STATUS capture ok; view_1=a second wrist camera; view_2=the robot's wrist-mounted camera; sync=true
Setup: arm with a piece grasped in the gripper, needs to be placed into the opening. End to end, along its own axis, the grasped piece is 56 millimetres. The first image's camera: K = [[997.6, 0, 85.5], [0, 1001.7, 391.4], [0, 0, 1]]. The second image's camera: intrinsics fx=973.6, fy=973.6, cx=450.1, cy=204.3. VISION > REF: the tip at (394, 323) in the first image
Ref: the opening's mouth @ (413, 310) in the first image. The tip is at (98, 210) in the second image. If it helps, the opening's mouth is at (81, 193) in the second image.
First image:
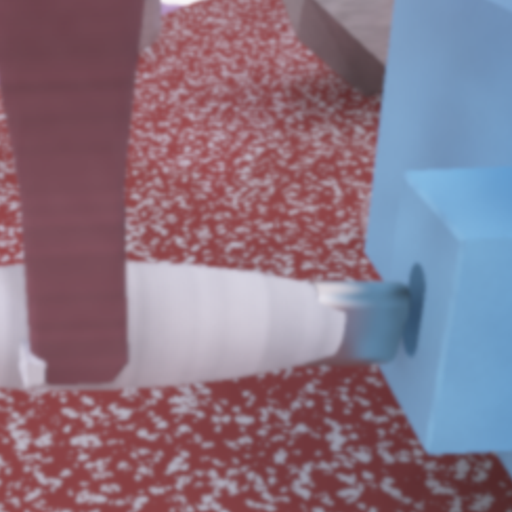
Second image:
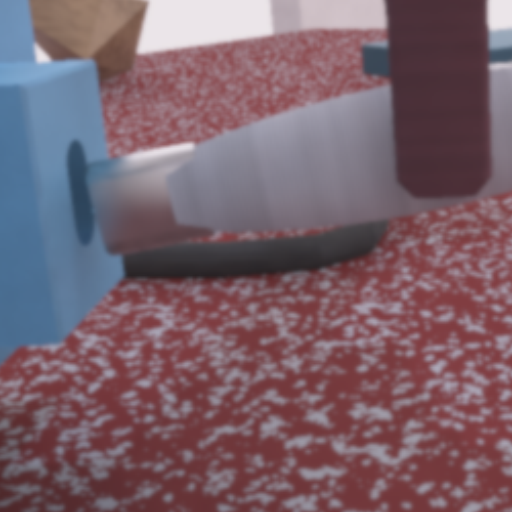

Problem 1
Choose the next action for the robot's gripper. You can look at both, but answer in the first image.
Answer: Swing the piece's rear end 11.6 degrees farther from the camera, pivoting on its tip. Move the piece 1.2 mm up in the image and 1.2 mm closer to the camera. Then push it straight in.
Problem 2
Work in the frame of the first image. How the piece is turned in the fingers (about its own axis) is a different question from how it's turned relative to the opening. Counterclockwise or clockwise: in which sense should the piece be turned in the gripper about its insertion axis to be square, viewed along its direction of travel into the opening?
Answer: Counterclockwise
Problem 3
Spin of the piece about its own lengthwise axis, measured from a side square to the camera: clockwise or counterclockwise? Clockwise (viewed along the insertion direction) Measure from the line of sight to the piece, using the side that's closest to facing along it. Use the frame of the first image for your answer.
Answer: clockwise
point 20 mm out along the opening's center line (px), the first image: (220, 319)
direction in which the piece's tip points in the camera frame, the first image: [0.98, -0.03, 0.21]
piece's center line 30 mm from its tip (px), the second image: (404, 149)
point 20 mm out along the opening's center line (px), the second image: (290, 184)
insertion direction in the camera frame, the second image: [-1.00, 0.04, -0.01]
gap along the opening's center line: 1.6 mm
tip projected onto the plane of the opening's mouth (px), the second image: (81, 211)
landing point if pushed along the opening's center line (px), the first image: (410, 322)
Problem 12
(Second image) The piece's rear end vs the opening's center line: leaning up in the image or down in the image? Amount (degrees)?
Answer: up, 9.0 degrees
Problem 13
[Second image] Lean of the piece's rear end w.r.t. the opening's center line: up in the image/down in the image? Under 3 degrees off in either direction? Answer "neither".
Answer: up
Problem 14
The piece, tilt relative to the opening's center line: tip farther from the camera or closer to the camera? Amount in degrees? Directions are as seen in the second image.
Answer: closer, 7.5 degrees
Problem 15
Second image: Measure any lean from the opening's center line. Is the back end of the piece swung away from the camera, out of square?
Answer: Yes
